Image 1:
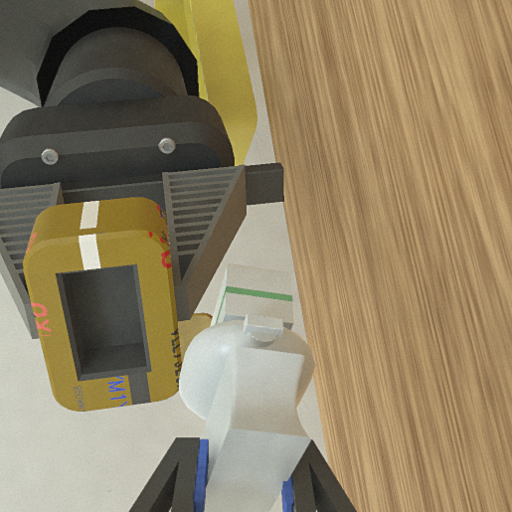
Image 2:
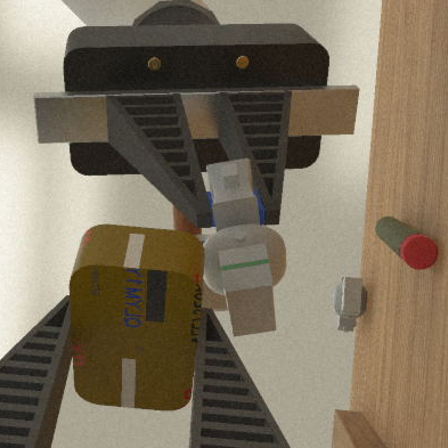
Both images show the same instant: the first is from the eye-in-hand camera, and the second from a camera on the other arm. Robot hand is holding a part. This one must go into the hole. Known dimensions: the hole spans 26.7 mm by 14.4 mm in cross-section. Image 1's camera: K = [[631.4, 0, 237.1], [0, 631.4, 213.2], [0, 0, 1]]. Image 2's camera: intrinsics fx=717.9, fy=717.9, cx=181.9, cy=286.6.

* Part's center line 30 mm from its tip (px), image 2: (237, 224)
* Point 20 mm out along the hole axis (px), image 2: (147, 254)
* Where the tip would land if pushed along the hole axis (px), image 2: (252, 330)
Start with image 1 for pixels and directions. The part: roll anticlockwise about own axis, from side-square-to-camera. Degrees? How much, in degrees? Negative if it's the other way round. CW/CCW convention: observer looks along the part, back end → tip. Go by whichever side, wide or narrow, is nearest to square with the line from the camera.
-11
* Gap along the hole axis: 6.9 mm
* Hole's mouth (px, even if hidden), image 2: (139, 303)
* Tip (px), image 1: (245, 305)
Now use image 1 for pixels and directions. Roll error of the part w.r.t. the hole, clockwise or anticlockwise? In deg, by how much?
Clockwise, 13 deg
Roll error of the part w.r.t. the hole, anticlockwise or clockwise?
Clockwise
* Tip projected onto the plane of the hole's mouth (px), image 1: (240, 286)
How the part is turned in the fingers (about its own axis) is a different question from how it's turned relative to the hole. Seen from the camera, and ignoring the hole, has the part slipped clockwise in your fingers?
Yes
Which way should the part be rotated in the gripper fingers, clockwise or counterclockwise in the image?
Counterclockwise
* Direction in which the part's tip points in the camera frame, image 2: [0.09, 0.83, -0.55]
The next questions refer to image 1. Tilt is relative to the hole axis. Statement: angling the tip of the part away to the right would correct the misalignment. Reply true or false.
false
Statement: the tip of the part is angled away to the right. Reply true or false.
true
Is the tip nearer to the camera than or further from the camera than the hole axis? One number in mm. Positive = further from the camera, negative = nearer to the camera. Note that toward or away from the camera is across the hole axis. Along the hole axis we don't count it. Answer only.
-6.1
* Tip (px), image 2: (251, 312)
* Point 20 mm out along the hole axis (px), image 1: (102, 391)
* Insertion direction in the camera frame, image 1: [-0.15, -0.46, 0.88]
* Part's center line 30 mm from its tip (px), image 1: (244, 445)
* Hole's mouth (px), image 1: (106, 325)
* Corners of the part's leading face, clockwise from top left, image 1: (228, 263), (288, 272), (261, 342), (208, 335)
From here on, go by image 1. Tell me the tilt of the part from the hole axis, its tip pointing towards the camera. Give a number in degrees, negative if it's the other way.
+16
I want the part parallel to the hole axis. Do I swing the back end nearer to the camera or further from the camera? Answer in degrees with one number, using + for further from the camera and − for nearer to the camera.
-16
